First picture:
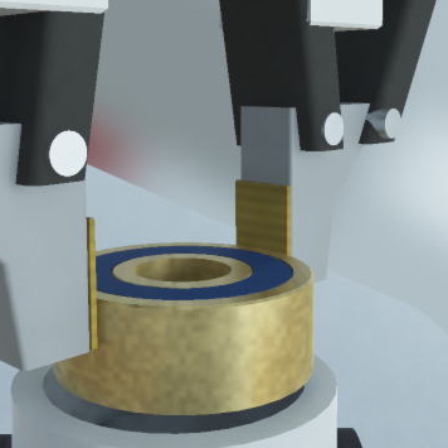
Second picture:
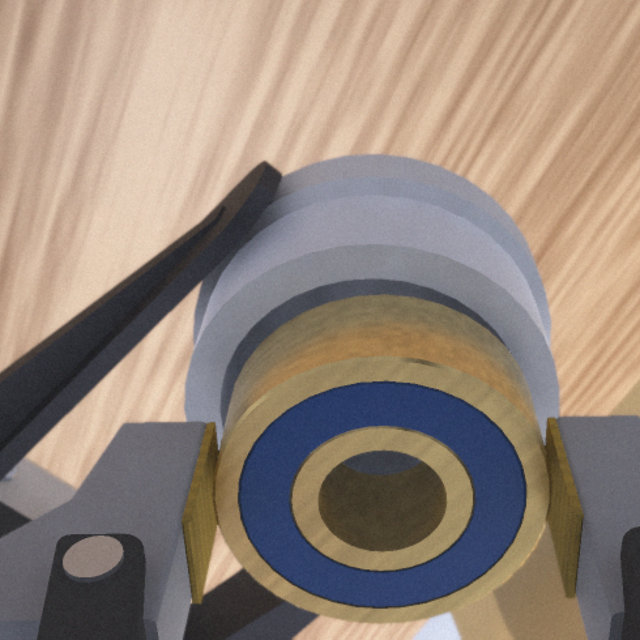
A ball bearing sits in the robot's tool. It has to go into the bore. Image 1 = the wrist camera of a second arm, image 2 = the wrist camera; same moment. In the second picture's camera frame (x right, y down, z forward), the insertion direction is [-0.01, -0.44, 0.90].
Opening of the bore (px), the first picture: (174, 375)
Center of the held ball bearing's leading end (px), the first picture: (183, 360)
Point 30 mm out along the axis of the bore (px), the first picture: (171, 141)
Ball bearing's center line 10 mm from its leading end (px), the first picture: (182, 283)
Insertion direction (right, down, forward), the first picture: [0.01, 1.00, 0.09]
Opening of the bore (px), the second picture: (372, 413)
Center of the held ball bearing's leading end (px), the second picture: (381, 428)
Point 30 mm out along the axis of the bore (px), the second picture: (372, 628)
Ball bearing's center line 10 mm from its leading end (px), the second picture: (382, 489)
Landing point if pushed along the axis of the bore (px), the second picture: (381, 418)
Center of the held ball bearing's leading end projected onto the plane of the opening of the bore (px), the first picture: (183, 374)

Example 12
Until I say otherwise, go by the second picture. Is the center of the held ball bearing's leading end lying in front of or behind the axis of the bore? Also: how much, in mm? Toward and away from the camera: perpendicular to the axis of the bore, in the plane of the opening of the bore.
1 mm behind

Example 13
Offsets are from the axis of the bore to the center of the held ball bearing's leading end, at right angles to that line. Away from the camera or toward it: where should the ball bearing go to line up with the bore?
Toward it
